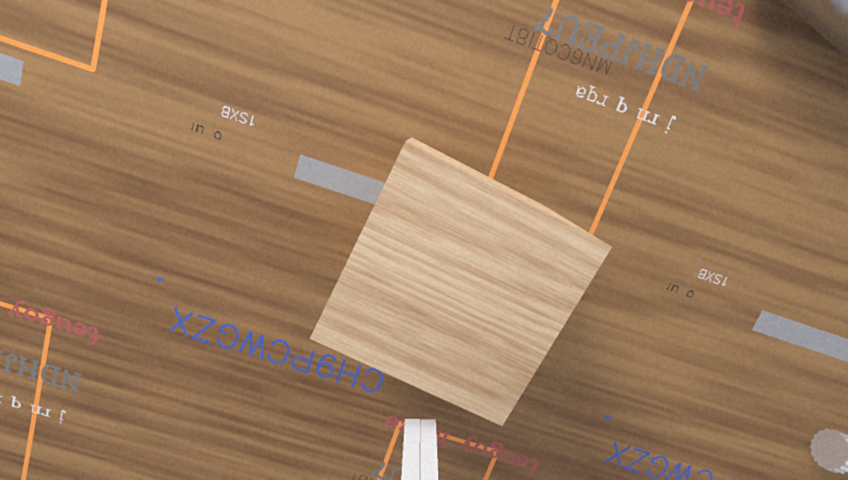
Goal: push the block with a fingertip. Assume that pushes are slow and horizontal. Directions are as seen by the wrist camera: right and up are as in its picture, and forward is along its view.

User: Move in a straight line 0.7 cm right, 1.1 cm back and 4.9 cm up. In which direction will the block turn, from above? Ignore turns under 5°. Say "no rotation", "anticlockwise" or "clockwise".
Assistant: no rotation

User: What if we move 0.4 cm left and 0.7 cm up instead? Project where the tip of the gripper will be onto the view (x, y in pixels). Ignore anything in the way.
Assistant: [406, 426]

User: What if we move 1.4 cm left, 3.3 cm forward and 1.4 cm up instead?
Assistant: [377, 365]
